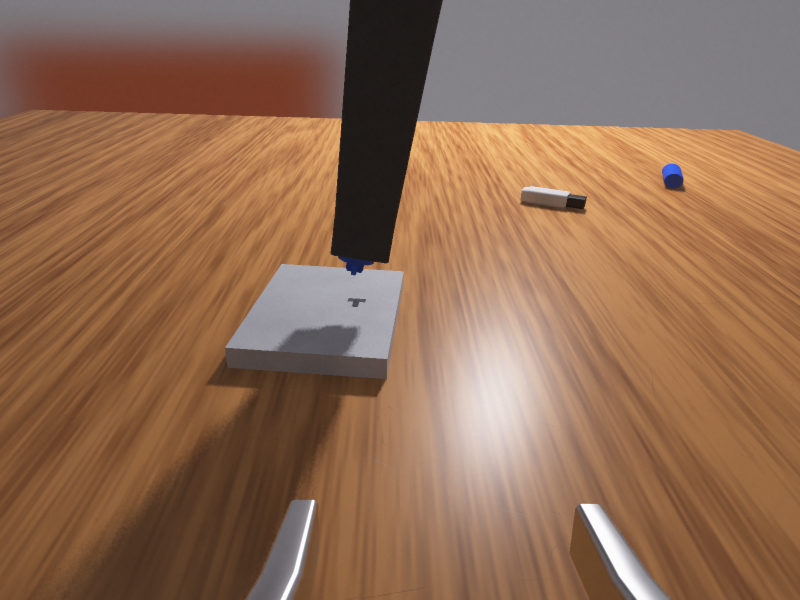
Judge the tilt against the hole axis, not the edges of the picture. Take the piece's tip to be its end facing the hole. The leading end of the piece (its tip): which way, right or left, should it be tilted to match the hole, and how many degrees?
Right, 9.2°
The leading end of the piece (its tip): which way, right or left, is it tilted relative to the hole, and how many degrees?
Left, 9.2°
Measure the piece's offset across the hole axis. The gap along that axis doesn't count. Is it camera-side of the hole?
Yes.
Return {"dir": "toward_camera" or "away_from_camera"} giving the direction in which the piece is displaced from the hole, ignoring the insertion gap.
{"dir": "toward_camera"}
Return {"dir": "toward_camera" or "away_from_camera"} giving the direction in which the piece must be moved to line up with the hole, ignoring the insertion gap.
{"dir": "away_from_camera"}
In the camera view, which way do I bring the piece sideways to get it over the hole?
To the right
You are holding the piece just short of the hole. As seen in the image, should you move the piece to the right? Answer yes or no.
Yes
